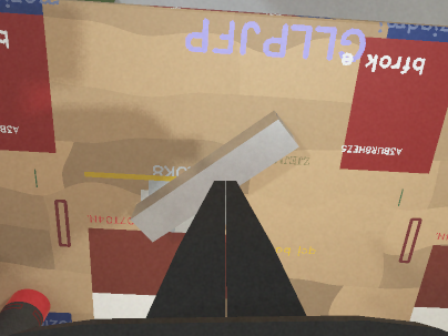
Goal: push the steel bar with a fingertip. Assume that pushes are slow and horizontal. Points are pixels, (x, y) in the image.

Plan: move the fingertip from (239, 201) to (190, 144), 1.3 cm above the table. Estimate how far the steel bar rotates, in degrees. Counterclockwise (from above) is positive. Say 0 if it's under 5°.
34
